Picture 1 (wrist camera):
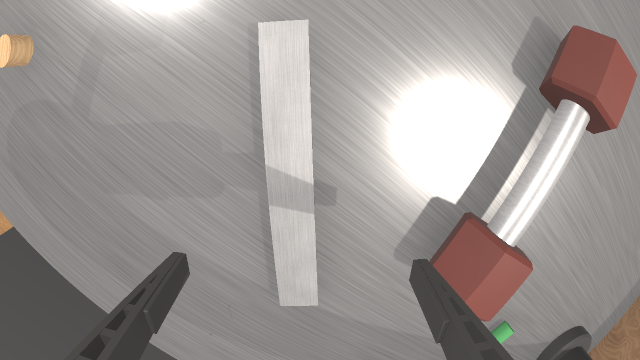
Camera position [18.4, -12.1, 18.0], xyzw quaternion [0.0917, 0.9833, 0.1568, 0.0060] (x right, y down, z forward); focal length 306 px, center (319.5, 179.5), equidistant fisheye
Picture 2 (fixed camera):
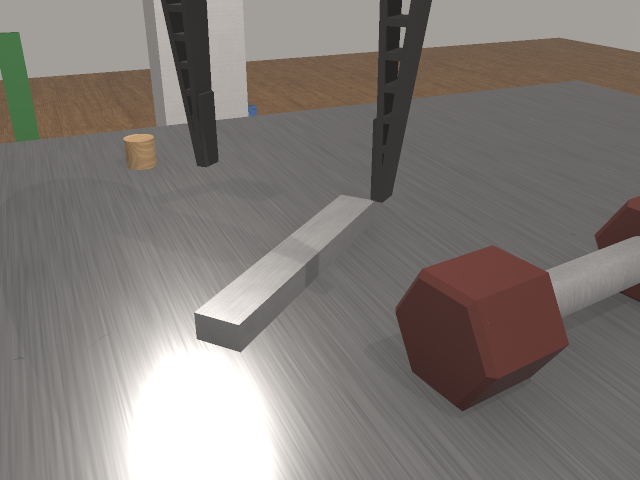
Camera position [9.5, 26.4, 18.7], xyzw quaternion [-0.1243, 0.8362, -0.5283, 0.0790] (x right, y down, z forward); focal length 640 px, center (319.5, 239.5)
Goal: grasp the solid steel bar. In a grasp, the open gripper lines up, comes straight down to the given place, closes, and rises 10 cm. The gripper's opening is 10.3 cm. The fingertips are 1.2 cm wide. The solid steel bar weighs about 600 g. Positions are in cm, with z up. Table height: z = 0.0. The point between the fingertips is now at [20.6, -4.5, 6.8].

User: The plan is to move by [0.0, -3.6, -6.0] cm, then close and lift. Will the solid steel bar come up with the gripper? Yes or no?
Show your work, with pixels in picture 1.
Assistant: Open fingertips: [206, 157] and [378, 161]
Their height above the table: 0.8 cm
Way in: clear.
The fingers overlap it by 0.8 cm from their tips.
Width at the pads: 2.6 cm
Once gripped, the pads press on it head-on.
Weight: about 600 g
Center of mass: [291, 179], 1.2 cm horizontally from the middle of where it's gripped
The pads can hold that.
Answer: Yes
